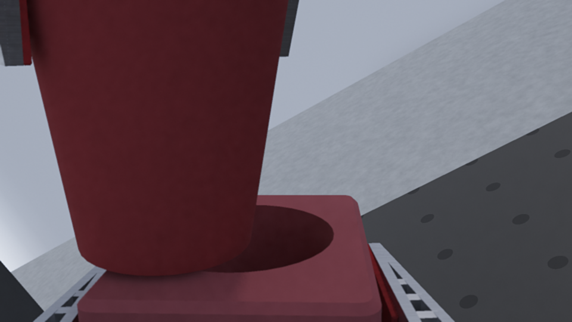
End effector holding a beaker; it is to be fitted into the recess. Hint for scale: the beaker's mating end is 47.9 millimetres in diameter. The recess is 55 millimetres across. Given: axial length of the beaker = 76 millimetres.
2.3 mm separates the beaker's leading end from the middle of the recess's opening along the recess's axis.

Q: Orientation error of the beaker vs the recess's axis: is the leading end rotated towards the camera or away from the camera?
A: away

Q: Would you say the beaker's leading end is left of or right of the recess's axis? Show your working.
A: Leading end at [167, 236], recess at [242, 233]
Gap along the axis ≈ 2.3 mm
Pushed straight in, it lands at [168, 244]
Its miss has a component of 75.0 px left
Scale that way ≈ 3.44 px/mm
Offset = 75.0 / 3.44 = 21.8 mm
=> left

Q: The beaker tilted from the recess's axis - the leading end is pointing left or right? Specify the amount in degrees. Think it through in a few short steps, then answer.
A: Leading end at [167, 236]
50 mm back along its center line: [161, 59]
If it were straight, that would be at [154, 59]
The difference has a component of 7.8 px right
At about 3.88 px/mm, that's 7.8 / 3.88 = 2.0 mm
Its back end leans asin(2.0 / 50) = 2° that way, so its leading end points left
=> 2° left

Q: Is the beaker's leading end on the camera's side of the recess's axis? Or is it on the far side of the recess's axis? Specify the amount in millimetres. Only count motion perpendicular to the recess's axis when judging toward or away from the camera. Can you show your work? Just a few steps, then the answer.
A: Leading end at [167, 236], recess at [242, 233]
Gap along the axis ≈ 2.3 mm
Pushed straight in, it lands at [168, 244]
Its miss has a component of 5.2 px towards the camera
Scale that way ≈ 1.24 px/mm
Offset = 5.2 / 1.24 = 4.2 mm
=> 4.2 mm to the camera's side

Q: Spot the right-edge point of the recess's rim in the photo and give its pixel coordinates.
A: [331, 226]

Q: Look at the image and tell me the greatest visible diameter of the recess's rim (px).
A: 184

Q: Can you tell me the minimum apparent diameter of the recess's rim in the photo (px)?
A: 67

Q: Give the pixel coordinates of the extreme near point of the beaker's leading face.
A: [162, 275]

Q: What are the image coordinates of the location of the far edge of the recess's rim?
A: [235, 205]

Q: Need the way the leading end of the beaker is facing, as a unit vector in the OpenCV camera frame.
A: [-0.03, 0.96, 0.26]
